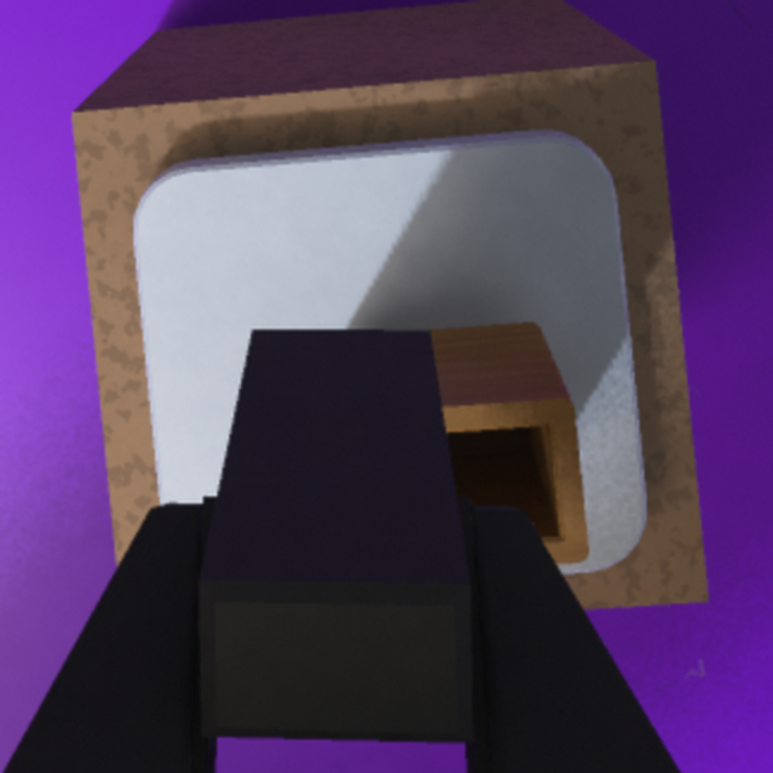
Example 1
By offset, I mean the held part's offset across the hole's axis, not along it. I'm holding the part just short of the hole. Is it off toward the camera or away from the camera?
It's off toward the camera.
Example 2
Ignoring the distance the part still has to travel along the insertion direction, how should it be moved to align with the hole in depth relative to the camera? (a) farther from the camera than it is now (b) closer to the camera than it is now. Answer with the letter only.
a
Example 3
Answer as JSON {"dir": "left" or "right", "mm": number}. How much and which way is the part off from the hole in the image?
{"dir": "left", "mm": 8.3}
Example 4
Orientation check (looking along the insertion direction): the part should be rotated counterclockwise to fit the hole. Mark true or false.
True
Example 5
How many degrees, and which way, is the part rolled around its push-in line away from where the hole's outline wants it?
4.6° clockwise.
